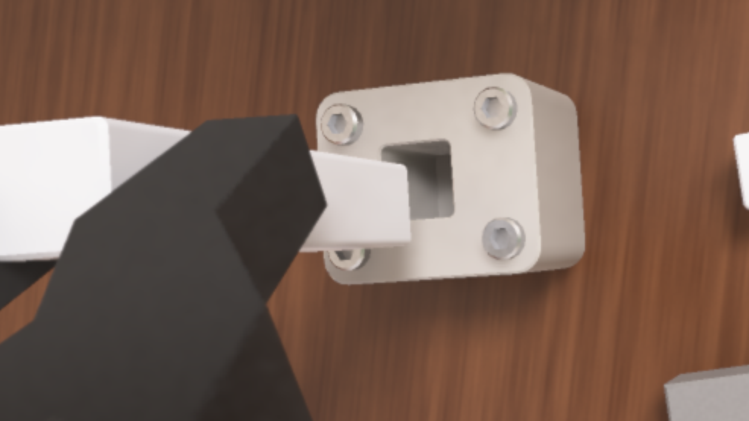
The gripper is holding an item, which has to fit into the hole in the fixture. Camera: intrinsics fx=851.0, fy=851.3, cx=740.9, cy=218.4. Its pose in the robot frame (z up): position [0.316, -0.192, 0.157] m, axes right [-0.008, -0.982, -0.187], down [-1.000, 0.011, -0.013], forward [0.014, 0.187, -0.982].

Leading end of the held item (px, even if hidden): (372, 207)
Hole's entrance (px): (415, 181)
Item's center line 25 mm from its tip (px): (253, 200)
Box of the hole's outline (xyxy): [379, 139, 453, 222]
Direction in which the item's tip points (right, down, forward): [0.12, 0.02, 0.99]
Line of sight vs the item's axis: 30 degrees
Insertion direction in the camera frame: [0.19, 0.01, 0.98]
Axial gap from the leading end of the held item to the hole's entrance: 10.9 mm
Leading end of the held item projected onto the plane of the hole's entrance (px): (414, 209)
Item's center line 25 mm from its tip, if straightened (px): (240, 202)

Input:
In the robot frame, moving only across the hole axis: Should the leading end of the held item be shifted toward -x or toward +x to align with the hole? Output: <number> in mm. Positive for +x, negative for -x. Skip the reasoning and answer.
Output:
4.4

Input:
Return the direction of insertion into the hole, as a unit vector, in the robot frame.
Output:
[0.00, 0.00, -1.00]

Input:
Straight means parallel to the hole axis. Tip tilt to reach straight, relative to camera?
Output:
4° toward the camera.

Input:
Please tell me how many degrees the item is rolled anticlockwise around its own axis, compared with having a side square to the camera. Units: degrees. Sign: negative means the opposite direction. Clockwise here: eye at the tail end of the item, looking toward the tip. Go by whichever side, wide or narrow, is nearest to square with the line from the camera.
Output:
7

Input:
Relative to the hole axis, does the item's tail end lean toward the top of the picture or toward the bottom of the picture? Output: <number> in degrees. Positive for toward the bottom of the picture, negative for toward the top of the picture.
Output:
-1

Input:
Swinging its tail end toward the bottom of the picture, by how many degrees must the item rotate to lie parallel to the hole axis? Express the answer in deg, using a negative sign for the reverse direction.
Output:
1

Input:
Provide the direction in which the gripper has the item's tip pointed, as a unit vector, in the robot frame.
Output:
[-0.01, 0.07, -1.00]
